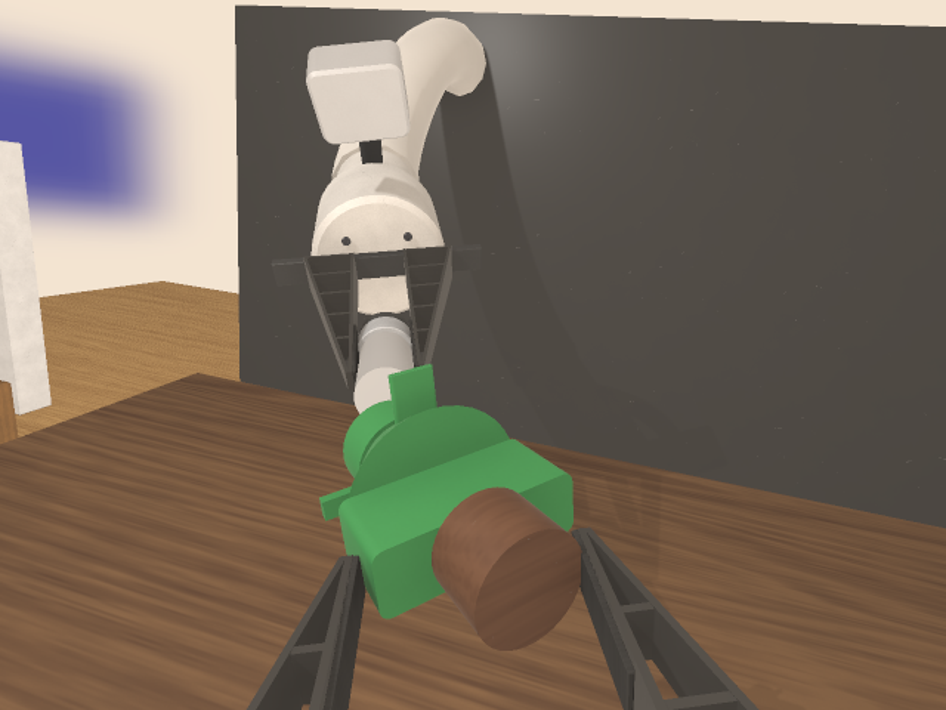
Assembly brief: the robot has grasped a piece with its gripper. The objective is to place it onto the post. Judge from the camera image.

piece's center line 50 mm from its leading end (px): (464, 521)
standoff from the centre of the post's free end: 33 mm
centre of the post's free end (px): (385, 396)
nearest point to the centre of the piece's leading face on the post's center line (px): (385, 436)
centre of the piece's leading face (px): (387, 443)
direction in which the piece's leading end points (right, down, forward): [-0.50, -0.24, 0.83]
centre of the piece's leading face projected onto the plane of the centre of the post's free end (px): (387, 402)
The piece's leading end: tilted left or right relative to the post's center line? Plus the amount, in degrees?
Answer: left, 21°
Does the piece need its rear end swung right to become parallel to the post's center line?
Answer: no
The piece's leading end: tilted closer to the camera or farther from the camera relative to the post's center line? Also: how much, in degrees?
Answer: farther, 3°
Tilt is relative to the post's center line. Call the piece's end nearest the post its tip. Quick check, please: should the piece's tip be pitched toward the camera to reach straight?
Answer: Yes
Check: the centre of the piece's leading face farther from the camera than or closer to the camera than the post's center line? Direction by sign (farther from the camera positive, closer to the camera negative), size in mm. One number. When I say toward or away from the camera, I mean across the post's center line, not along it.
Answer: 2
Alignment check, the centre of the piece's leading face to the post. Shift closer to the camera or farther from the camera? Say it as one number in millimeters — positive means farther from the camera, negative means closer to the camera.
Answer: -2
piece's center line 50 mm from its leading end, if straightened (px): (387, 543)
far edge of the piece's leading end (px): (388, 484)
